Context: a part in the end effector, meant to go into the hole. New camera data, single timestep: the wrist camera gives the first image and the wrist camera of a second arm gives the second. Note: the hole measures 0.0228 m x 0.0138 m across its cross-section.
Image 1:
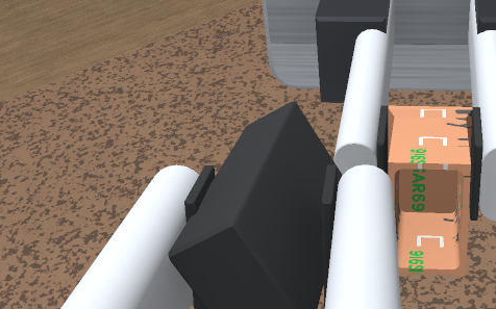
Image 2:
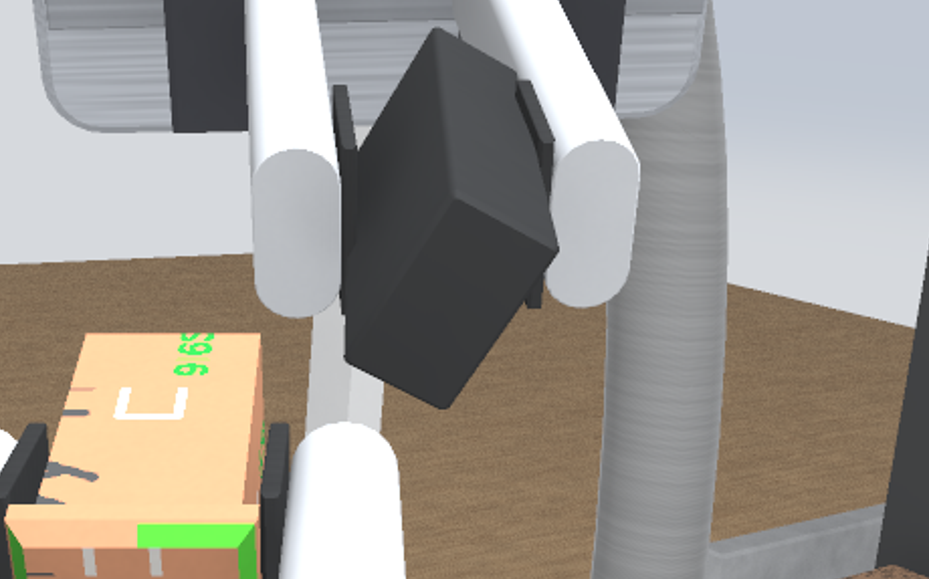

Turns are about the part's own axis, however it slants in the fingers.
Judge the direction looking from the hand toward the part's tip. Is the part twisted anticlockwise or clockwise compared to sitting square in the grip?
anticlockwise
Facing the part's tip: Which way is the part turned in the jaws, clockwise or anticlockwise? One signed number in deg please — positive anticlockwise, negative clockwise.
-30
